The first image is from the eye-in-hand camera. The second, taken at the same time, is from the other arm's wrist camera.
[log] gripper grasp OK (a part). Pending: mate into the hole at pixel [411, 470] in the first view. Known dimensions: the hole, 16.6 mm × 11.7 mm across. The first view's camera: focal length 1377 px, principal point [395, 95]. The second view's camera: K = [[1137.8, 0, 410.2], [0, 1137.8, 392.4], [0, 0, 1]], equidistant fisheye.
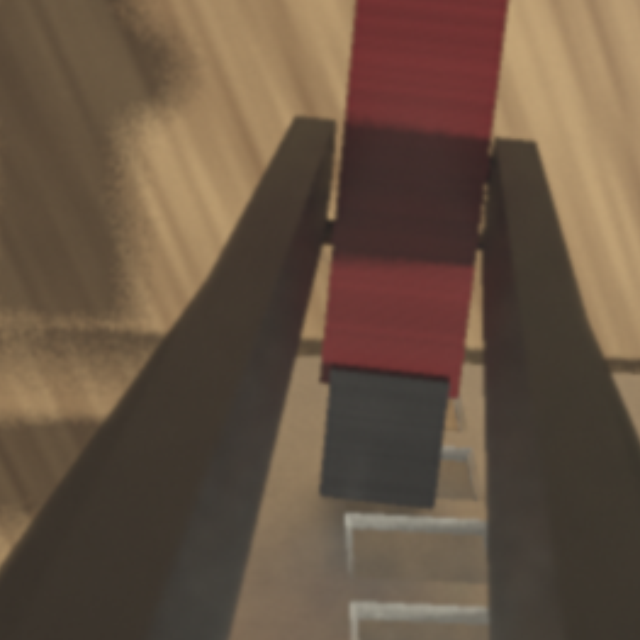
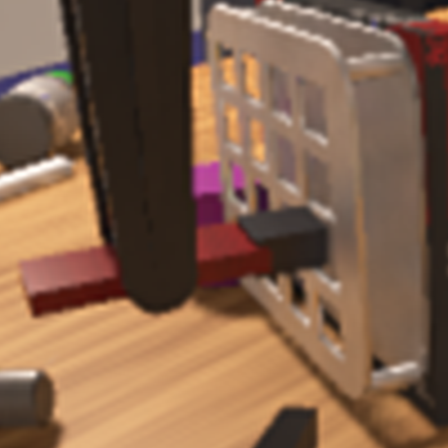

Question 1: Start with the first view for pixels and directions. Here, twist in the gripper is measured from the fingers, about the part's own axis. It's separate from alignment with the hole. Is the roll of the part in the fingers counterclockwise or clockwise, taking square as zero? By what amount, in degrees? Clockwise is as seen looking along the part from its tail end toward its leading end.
0°

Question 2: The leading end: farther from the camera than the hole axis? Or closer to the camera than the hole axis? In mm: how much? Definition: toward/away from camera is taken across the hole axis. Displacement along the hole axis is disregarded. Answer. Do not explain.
Closer, 7.8 mm

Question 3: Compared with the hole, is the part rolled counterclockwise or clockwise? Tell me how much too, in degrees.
Clockwise, 6°

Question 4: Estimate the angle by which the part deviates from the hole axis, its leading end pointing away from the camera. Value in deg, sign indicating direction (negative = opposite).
1
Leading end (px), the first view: [378, 482]
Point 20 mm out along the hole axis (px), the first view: [426, 333]
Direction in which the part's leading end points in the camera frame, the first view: [-0.10, 0.95, 0.28]
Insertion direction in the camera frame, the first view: [-0.10, 0.96, 0.26]
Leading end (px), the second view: [319, 234]
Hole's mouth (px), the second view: [322, 255]
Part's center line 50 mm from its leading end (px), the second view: [105, 273]
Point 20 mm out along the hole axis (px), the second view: [241, 272]
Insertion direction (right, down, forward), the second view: [0.91, -0.23, 0.36]
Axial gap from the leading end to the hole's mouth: 2.2 mm
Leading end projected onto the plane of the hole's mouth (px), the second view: [327, 232]
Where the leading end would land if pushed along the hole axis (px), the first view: [376, 497]
